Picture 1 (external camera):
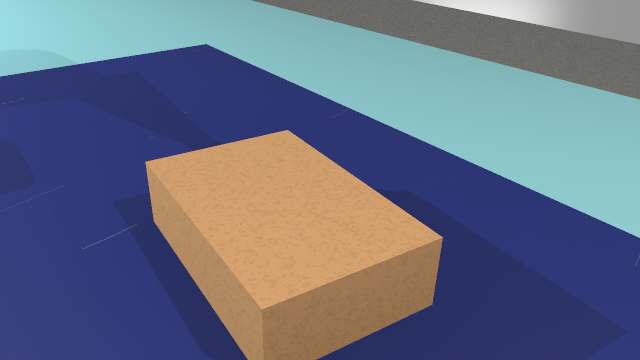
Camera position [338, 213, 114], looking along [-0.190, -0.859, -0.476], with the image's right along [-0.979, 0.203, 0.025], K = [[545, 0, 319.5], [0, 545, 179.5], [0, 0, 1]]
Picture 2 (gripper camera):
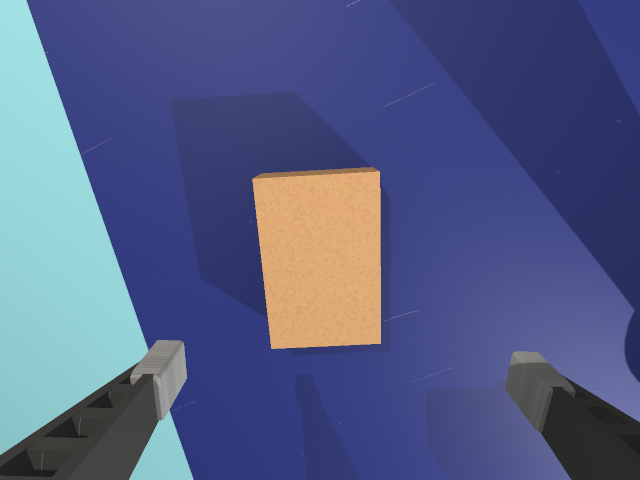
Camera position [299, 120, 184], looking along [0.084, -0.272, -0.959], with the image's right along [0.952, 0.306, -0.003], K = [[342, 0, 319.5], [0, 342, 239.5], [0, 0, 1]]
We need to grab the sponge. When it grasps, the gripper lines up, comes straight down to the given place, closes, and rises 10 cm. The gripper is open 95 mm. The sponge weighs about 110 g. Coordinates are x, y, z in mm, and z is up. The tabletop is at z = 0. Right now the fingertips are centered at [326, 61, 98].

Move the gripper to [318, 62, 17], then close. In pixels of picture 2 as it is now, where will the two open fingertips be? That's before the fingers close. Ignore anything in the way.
[230, 257] and [413, 263]

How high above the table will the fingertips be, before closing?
17 mm

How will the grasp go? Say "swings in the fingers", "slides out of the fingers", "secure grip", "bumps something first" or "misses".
secure grip

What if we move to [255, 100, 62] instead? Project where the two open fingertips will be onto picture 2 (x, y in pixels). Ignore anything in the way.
[47, 149] and [320, 159]

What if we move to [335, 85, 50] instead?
[264, 246] and [493, 254]

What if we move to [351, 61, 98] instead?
[267, 381] and [581, 391]
